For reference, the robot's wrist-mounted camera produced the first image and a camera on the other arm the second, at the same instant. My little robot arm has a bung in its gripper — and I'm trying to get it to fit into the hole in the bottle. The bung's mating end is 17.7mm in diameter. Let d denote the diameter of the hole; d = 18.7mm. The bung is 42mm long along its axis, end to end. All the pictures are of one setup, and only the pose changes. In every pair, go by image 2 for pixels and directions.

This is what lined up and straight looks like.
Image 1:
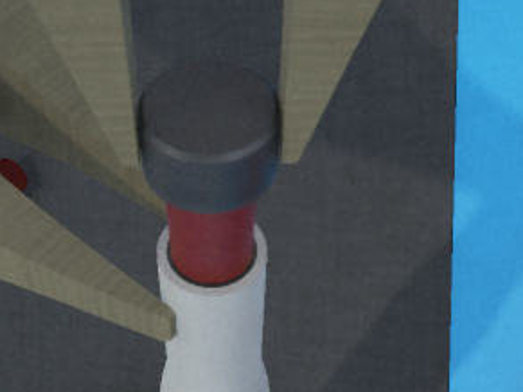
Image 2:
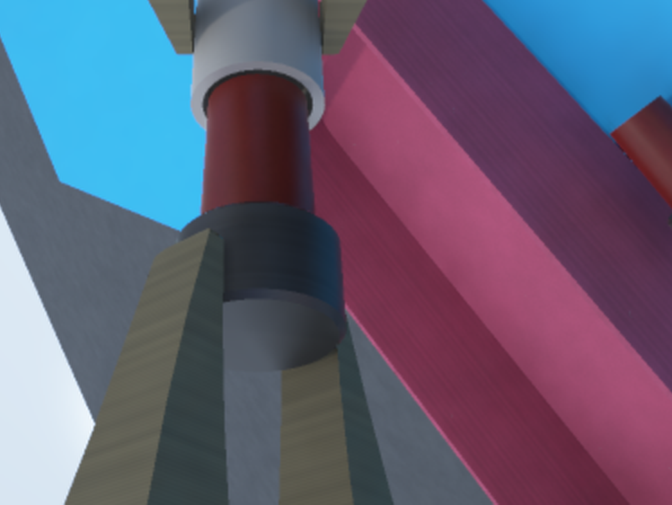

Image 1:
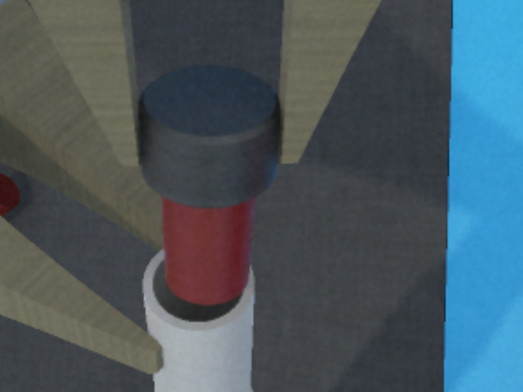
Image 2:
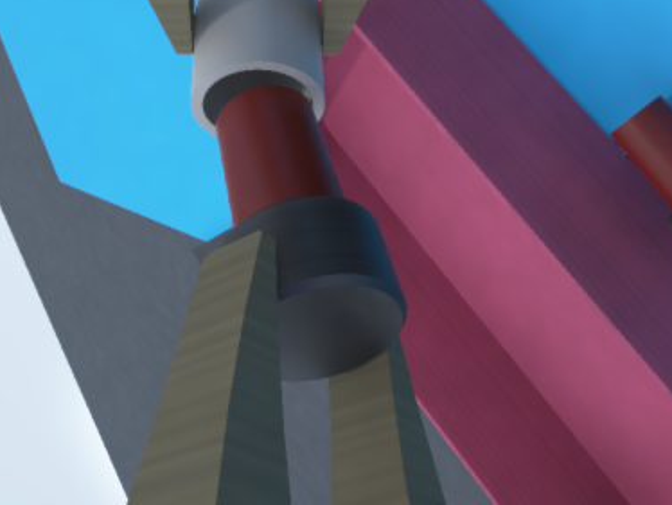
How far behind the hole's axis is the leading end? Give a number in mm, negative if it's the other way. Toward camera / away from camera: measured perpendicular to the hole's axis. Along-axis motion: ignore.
+1
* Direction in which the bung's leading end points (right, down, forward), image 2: [-0.18, -0.66, 0.73]

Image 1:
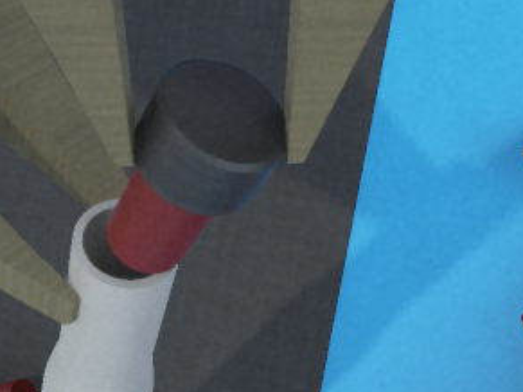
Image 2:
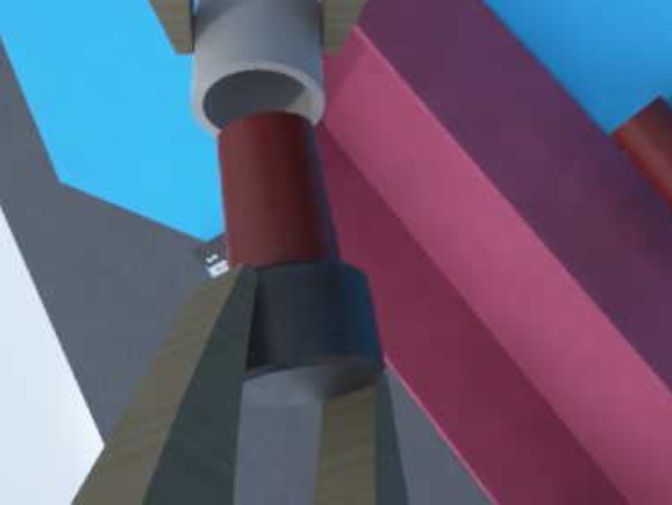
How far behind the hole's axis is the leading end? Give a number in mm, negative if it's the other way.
+3
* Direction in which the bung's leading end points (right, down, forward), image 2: [-0.13, -0.85, 0.52]

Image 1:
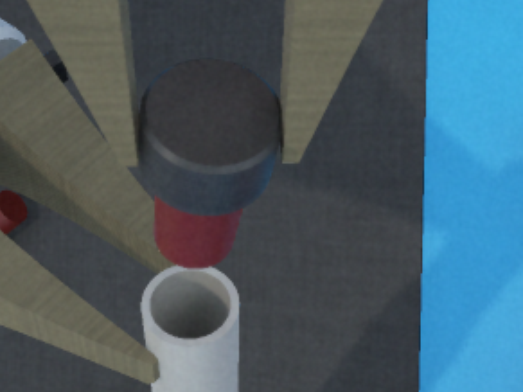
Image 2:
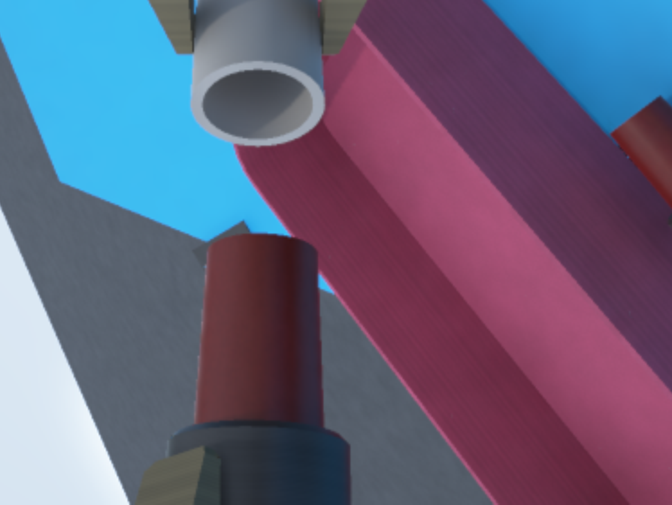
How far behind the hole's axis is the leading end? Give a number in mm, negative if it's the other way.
+2
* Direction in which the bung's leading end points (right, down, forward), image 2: [0.02, -0.85, 0.53]

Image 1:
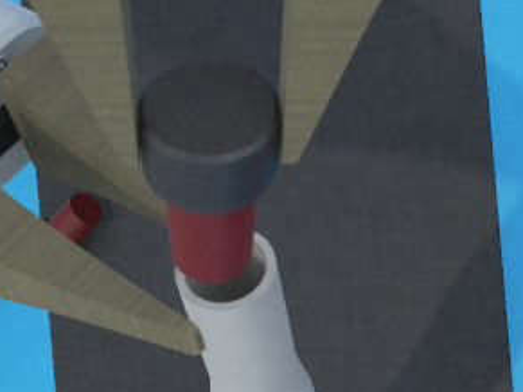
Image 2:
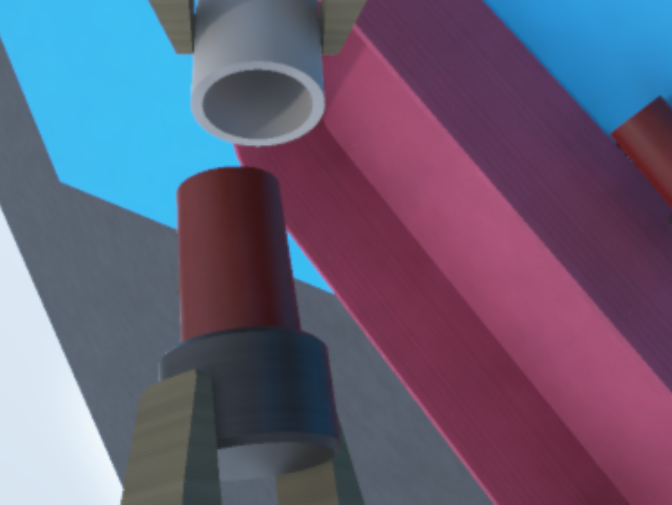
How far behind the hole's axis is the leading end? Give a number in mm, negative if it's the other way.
+4
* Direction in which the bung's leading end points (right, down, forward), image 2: [-0.10, -0.83, 0.55]
